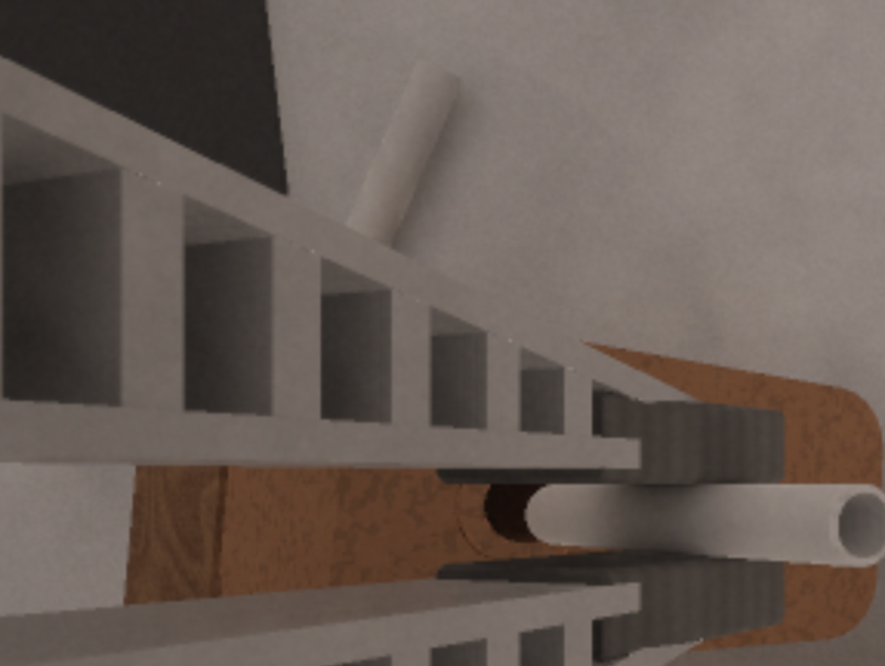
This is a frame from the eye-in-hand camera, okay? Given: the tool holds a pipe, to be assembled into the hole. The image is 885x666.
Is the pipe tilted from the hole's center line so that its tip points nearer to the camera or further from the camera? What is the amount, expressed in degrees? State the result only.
0°

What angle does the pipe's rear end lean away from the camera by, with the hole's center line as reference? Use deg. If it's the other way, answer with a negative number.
0
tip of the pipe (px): (558,514)
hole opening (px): (529,504)
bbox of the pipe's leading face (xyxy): [525, 483, 590, 544]
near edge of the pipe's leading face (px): (525,513)
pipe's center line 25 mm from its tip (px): (674,518)
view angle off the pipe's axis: 25°
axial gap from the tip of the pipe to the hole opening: 8.6 mm
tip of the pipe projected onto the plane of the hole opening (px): (525,512)
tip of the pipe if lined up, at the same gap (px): (562,505)
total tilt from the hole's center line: 0°
